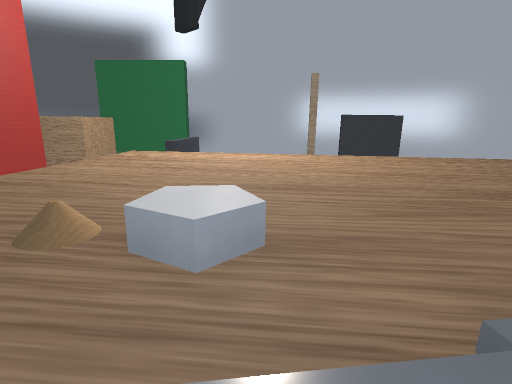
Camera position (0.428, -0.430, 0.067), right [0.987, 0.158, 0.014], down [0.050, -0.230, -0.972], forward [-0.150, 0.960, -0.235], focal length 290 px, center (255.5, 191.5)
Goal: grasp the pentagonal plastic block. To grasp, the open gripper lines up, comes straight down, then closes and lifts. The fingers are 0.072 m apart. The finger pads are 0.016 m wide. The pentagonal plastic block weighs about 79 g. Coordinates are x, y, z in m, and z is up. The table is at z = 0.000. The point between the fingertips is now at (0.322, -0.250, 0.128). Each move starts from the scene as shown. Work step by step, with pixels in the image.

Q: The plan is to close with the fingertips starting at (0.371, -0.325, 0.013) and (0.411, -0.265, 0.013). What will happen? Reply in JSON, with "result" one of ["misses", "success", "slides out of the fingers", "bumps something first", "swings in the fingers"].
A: Open fingertips: (160, 251) and (270, 214)
Their height above the table: 0.013 m
Way in: clear.
The fingers overlap it by 0.012 m from their tips.
Width at the pads: 0.054 m
Once gripped, the pads press on it about 20° from head-on.
Weight: about 79 g
Center of mass: (199, 219), 0.025 m horizontally from the middle of where it's gripped
The pads can hold that.
Answer: {"result": "success"}

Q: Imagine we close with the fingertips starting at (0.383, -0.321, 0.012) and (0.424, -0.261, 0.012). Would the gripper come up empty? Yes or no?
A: Open fingertips: (190, 253) and (290, 215)
Their height above the table: 0.012 m
Way in: clear.
The fingers overlap it by 0.014 m from their tips.
Width at the pads: 0.048 m
Once gripped, the pads press on it about 20° from head-on.
Weight: about 79 g
Center of mass: (199, 219), 0.029 m horizontally from the middle of where it's gripped
The pads can hold that.
Answer: No

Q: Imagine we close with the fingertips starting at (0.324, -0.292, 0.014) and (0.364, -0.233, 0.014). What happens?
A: Open fingertips: (107, 217) and (210, 195)
Their height above the table: 0.014 m
Way in: clear.
The fingers overlap it by 0.011 m from their tips.
They meet a corner or a slope.
That's too steep for friction to hold.
Answer: It slips out as the fingers close.
